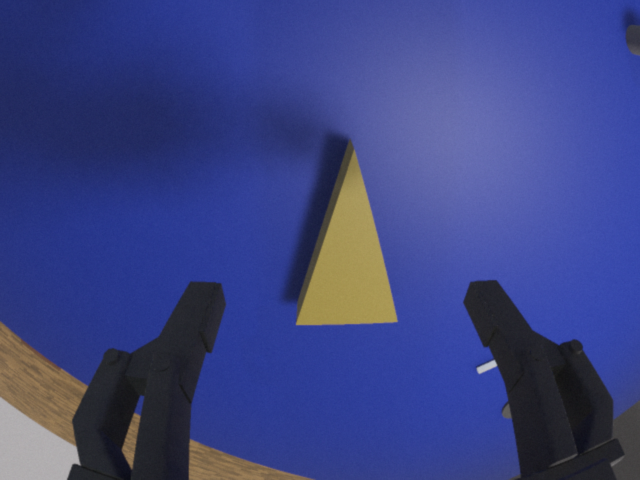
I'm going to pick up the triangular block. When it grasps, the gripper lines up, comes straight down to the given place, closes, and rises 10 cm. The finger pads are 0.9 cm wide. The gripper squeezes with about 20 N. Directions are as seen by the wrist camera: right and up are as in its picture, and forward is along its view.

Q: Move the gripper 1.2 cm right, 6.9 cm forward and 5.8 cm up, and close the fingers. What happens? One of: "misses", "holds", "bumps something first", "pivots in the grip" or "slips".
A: holds
